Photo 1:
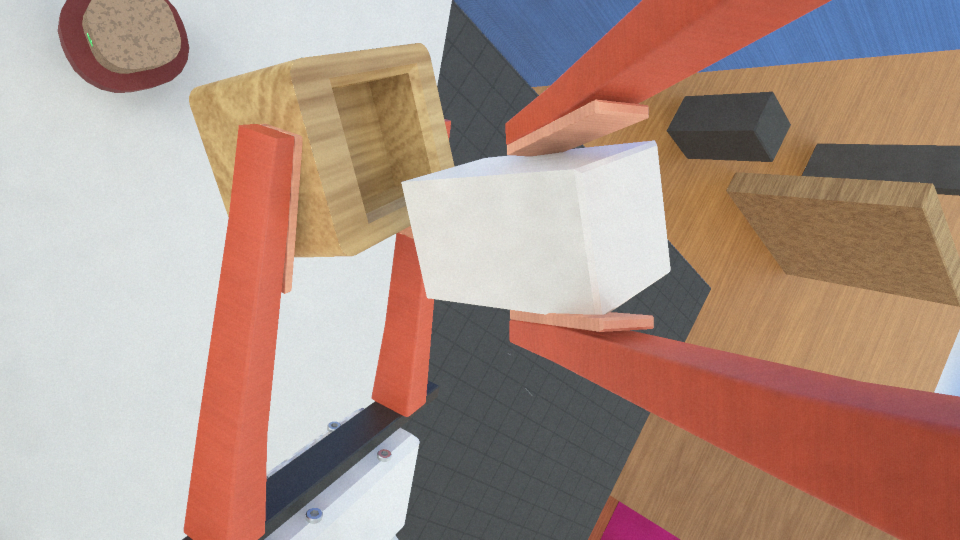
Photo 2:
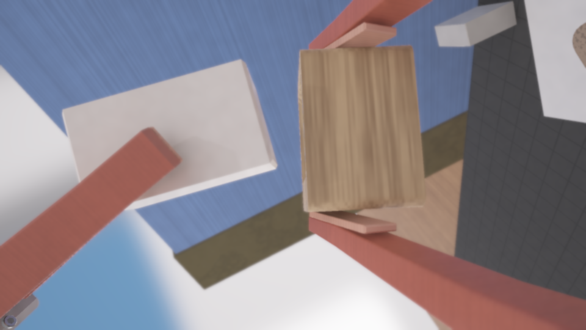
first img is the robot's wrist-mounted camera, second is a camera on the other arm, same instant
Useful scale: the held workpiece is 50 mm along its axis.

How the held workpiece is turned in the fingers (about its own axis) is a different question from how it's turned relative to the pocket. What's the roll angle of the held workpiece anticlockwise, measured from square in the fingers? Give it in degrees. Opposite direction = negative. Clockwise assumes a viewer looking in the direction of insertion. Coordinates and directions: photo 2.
+18
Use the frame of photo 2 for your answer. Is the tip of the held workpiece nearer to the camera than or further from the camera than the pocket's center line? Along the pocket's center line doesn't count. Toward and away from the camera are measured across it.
nearer
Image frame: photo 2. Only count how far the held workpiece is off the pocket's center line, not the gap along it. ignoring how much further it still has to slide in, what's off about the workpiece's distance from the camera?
it's too close
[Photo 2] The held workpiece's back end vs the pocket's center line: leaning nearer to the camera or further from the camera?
nearer
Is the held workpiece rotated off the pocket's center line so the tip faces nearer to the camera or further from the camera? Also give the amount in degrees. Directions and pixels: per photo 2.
2 degrees further
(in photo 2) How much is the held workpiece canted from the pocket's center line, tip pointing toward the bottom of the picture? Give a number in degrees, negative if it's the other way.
-13
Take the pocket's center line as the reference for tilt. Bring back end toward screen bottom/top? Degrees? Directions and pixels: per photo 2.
Toward screen top, 13°
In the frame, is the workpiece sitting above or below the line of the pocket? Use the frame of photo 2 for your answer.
Above
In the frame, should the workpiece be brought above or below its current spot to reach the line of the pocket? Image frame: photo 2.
Below
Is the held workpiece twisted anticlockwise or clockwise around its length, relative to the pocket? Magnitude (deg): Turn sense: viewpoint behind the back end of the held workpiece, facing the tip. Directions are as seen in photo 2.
3 degrees clockwise
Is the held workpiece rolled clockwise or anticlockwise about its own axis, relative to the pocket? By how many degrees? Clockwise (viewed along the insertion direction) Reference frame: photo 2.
3 degrees clockwise
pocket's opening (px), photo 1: x=394, y=139
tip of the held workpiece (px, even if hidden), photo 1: x=454, y=225
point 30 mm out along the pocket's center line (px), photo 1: x=497, y=122
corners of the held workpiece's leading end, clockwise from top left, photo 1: x=402, y=185, x=480, y=162, x=498, y=259, x=426, y=292
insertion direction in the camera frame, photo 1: [-0.85, 0.01, 0.53]
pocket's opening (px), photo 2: x=301, y=134
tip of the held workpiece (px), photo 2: x=263, y=119
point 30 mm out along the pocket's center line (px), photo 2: x=218, y=138
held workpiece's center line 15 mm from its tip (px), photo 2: x=214, y=133
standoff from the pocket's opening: 1.21 cm
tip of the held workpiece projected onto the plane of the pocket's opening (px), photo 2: x=303, y=118
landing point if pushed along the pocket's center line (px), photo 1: x=416, y=227
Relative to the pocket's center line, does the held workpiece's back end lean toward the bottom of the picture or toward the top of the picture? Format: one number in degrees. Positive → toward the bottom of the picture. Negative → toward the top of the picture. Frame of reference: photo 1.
+1
